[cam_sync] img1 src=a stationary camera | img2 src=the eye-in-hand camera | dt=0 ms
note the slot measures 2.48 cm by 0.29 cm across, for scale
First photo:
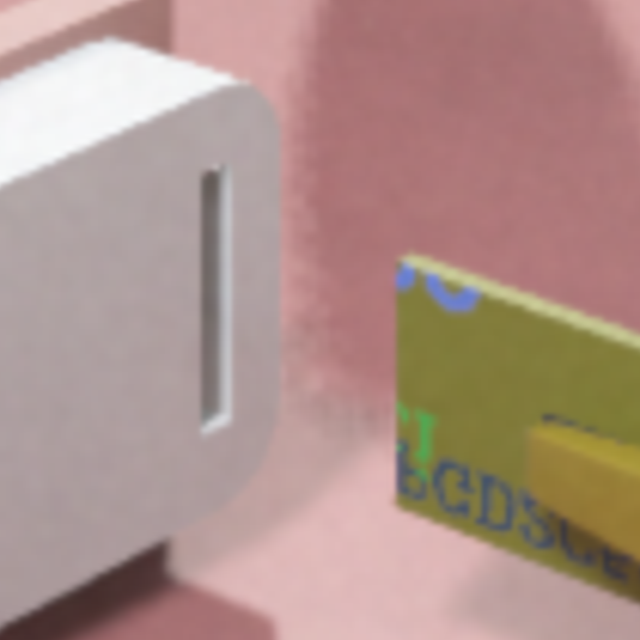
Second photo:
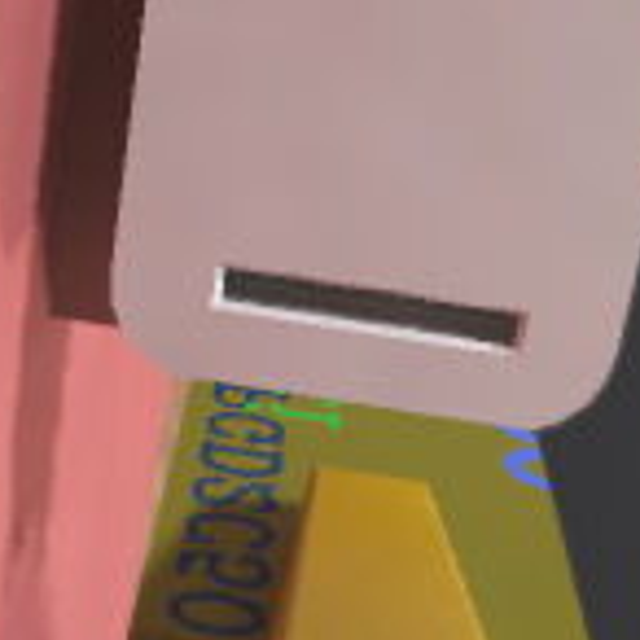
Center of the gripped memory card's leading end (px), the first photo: (402, 381)
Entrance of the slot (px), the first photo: (215, 300)
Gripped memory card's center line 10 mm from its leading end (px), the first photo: (490, 414)
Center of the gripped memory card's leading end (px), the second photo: (361, 417)
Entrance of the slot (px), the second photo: (371, 310)
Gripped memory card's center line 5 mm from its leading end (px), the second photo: (362, 448)
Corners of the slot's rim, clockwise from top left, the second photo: (225, 269), (521, 317), (514, 349), (220, 302)
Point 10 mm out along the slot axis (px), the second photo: (371, 357)
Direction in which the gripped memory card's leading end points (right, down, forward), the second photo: [0.00, -0.30, 0.95]
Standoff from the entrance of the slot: 22.3 mm
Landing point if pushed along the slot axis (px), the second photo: (362, 301)
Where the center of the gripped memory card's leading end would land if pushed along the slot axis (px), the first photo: (211, 310)
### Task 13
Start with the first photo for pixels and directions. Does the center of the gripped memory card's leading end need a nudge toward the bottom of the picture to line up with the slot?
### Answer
No
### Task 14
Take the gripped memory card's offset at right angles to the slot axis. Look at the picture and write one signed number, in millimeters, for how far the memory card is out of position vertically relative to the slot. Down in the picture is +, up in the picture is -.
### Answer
+1.0 mm
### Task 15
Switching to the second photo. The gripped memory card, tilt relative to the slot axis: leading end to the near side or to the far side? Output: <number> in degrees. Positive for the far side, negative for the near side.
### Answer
1
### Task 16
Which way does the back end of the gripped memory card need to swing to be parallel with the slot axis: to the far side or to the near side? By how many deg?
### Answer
1° to the far side
